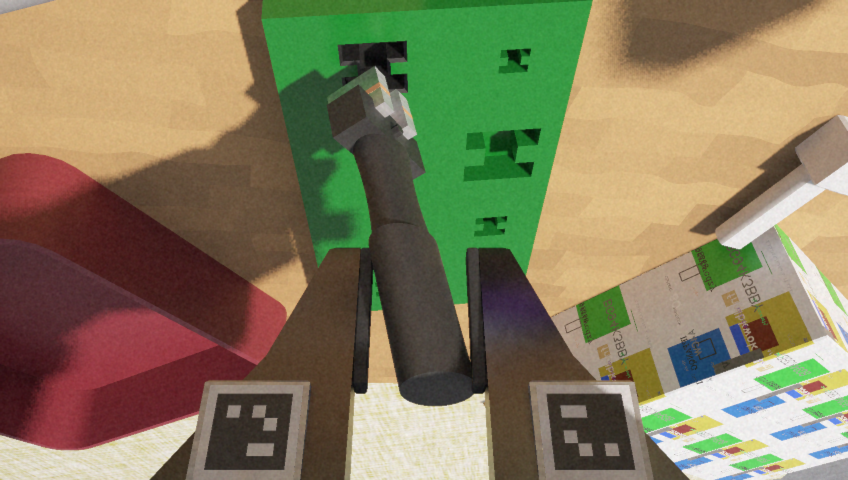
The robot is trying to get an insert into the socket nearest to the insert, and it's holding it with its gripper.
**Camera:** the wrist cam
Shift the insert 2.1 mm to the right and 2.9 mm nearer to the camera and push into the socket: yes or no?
No. Swing the insert's tail end 7° to the left, pivoting on its tip. Roll it 32° clockwise, as seen from its tail end. Then make that move, and guide it straight in.
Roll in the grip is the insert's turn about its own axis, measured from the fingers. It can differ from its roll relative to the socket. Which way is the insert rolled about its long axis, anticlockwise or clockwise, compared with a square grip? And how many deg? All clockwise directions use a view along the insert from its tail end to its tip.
anticlockwise, 31°
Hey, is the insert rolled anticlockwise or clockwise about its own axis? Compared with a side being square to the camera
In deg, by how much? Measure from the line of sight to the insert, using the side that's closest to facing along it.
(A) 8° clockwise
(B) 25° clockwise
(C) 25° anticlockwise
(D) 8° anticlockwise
C
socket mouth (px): (374, 69)
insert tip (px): (367, 96)
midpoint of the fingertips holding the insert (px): (419, 252)
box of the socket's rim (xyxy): [342, 43, 404, 93]
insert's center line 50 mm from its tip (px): (411, 277)
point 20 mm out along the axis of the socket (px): (379, 131)
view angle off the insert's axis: 44°
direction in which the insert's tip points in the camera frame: [-0.21, -0.80, 0.56]
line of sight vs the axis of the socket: 41°
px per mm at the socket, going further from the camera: 3.4
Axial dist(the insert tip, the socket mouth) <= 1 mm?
no
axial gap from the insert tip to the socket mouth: 5.8 mm
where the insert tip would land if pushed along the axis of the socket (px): (366, 79)
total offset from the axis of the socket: 3.6 mm
